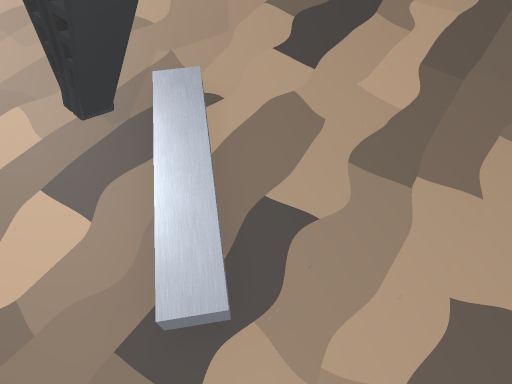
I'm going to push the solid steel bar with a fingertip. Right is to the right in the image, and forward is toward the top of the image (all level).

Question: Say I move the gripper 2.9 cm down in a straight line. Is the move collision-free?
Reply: Yes.
